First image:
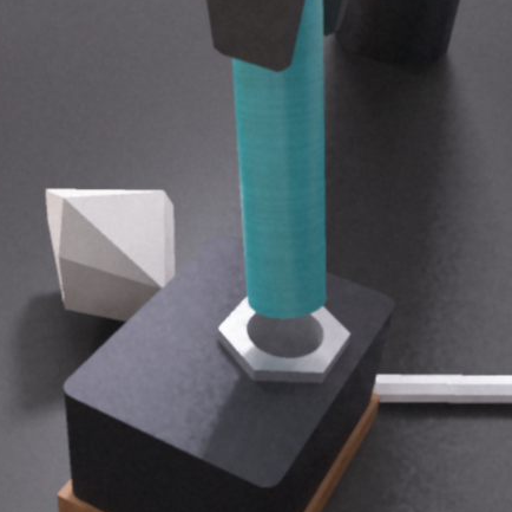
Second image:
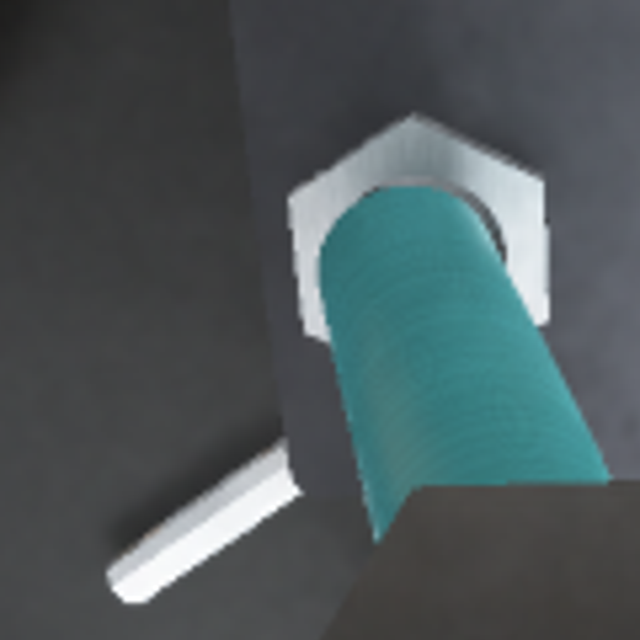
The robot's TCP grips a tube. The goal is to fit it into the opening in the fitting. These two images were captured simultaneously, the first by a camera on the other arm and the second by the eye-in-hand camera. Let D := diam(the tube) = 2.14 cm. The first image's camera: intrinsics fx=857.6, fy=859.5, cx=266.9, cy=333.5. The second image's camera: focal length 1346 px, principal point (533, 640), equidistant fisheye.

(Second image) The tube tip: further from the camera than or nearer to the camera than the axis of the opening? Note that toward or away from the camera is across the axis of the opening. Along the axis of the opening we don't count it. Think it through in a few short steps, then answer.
The second image: leading end at (405, 267), opening at (420, 258)
The first image: leading end at (286, 299), opening at (285, 331)
Let g be the gap along the axis, d the offset away from the second image's camera, and s the offset to the right in the second image
s ≈ -1.5 mm
In the second image it looks 1.5 mm out along the axis: 0.33 g + 0.94 d + 0.01 s = 1.5
In the first image it looks 8.5 mm out along the axis: 0.75 g + 0.52 d + 0.4 s = 8.5
Solving: g = 14.6 mm, d = -3.5 mm
Final answer: Nearer

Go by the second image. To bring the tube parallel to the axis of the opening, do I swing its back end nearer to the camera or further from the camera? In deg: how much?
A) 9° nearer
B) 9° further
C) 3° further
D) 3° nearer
D

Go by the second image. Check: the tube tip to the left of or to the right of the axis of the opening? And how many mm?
Left, 1.5 mm

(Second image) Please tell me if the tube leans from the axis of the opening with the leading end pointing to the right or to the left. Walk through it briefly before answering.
Leading end at (405, 267)
30 mm back along its center line: (450, 391)
If it were straight, that would be at (381, 367)
The difference has a component of 72.2 px to the right
At about 9.97 px/mm, that's 72.2 / 9.97 = 7.2 mm
Its back end leans asin(7.2 / 30) = 14° that way, so its leading end points to the left
Final answer: Left
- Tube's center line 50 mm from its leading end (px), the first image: (279, 116)
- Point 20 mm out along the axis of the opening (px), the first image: (293, 275)
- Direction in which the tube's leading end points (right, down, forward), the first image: [0.04, 0.87, 0.50]
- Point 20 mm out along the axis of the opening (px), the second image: (408, 313)
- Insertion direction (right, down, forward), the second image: [-0.01, -0.58, 0.82]
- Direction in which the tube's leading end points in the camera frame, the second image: [-0.23, -0.64, 0.73]
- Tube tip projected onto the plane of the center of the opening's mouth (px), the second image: (414, 231)
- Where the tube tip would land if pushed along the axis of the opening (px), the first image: (280, 338)
